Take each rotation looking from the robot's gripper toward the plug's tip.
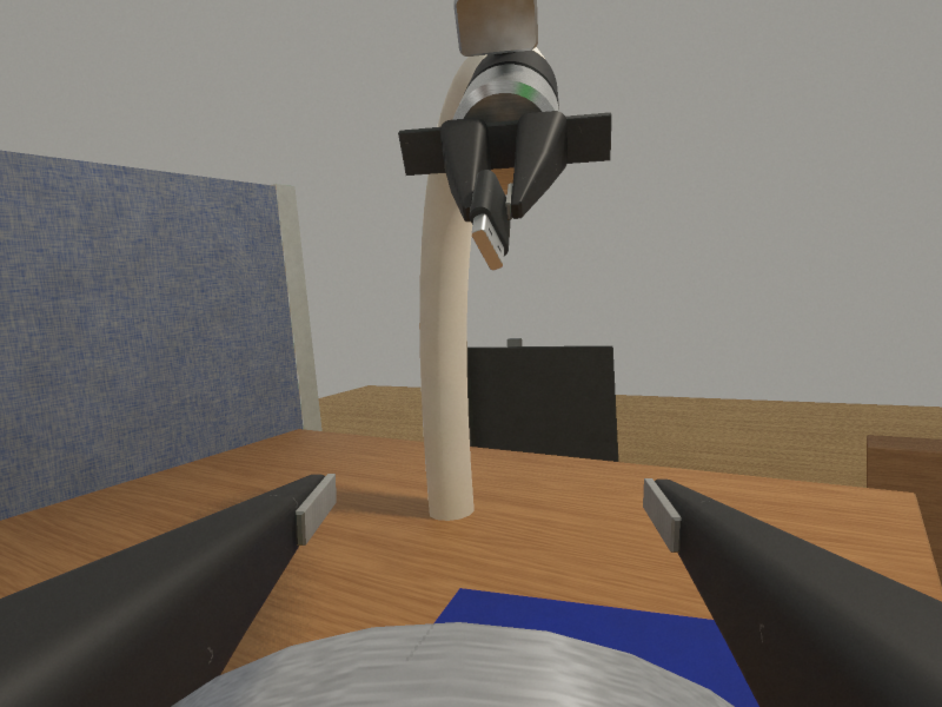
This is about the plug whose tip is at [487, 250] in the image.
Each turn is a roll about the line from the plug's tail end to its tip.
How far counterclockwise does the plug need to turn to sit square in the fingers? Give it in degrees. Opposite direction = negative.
+19
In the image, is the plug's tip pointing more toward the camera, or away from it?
toward
